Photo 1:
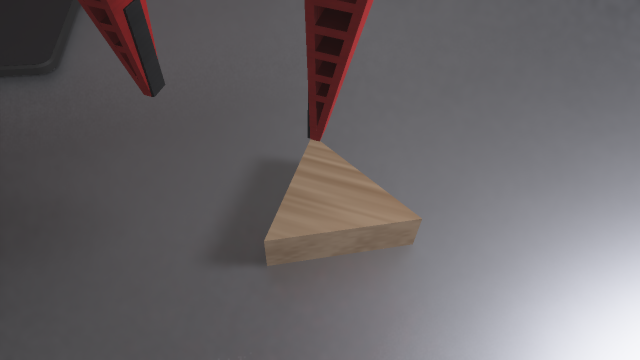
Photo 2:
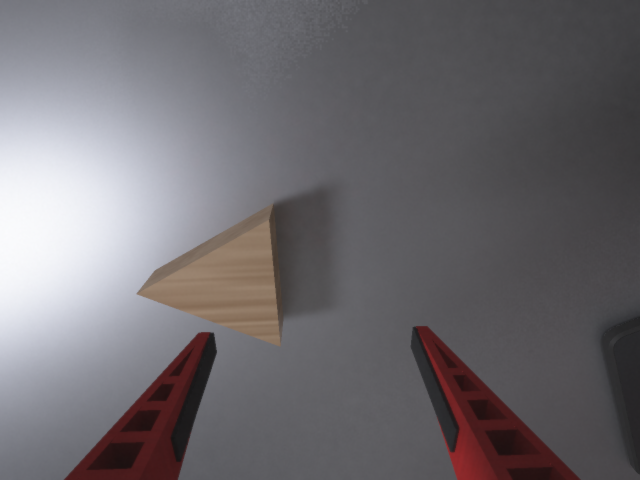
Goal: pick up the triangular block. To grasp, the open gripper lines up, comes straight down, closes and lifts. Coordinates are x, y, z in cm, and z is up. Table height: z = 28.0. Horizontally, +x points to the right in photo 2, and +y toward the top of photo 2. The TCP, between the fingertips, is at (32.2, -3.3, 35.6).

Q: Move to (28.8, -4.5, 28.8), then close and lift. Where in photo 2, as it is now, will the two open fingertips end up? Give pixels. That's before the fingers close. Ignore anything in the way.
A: (180, 274) and (307, 271)

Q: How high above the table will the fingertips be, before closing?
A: 0.8 cm

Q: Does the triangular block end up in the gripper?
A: No.
